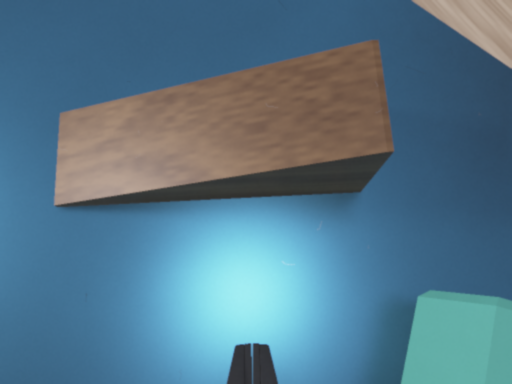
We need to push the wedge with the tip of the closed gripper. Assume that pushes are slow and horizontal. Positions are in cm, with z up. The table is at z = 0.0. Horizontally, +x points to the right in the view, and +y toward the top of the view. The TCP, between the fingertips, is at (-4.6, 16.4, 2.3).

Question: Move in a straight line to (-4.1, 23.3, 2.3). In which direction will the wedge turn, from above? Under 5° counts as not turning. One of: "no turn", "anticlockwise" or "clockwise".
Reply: anticlockwise
